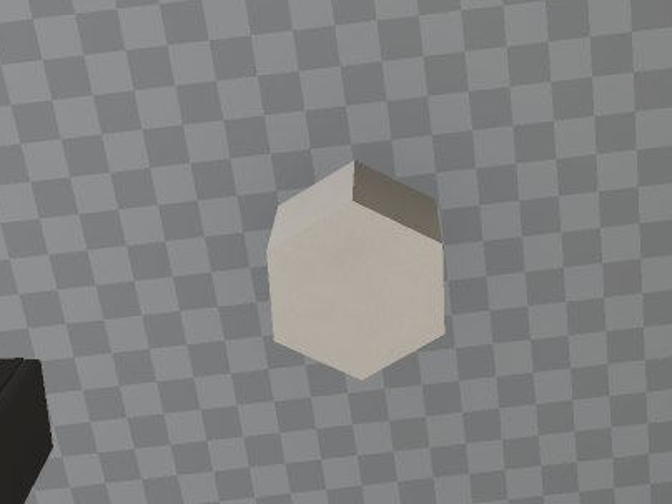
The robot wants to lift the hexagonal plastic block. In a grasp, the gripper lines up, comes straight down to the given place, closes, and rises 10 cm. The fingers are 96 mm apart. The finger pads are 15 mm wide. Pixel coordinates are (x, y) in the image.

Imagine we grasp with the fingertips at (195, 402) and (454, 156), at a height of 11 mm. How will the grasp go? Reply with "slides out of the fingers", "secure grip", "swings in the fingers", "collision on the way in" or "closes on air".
secure grip
